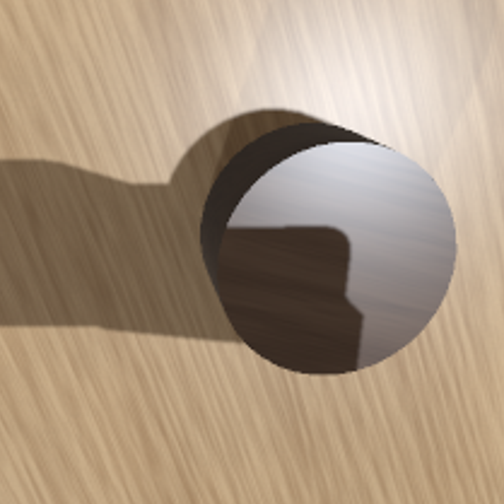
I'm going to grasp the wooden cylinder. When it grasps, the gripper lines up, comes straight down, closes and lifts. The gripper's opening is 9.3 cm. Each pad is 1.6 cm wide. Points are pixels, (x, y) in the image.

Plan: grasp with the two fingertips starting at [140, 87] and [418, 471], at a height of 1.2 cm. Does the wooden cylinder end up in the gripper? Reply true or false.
true
